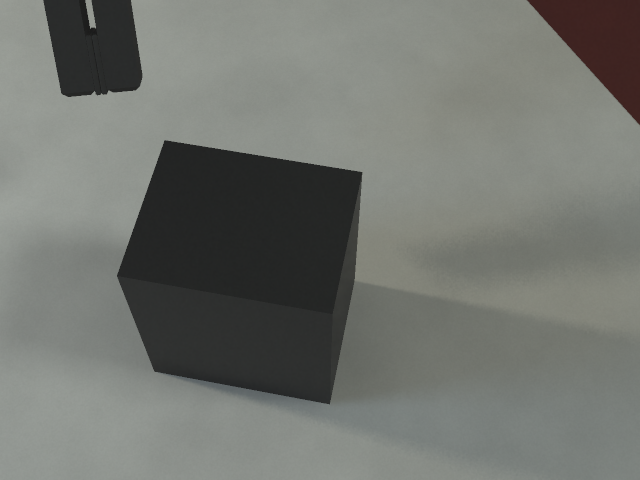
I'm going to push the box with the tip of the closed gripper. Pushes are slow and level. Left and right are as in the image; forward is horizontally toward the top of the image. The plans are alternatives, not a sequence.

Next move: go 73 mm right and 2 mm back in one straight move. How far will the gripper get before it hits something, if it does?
All the way

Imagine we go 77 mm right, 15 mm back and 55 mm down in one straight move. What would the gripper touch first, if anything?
Nothing

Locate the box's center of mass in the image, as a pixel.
(251, 278)

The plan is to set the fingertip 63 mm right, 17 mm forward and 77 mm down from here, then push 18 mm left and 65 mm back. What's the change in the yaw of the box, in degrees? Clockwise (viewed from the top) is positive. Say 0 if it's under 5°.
-24

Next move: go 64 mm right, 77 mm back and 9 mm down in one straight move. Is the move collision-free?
No.

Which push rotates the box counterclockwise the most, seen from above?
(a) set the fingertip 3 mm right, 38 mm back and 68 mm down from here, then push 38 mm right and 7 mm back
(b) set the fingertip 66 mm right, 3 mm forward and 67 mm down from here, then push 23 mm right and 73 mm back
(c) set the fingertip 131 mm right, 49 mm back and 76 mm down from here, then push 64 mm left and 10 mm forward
(c)

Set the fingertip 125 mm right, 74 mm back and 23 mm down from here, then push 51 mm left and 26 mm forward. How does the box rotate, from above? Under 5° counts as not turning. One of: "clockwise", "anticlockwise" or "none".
anticlockwise

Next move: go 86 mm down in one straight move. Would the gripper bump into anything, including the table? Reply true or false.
true
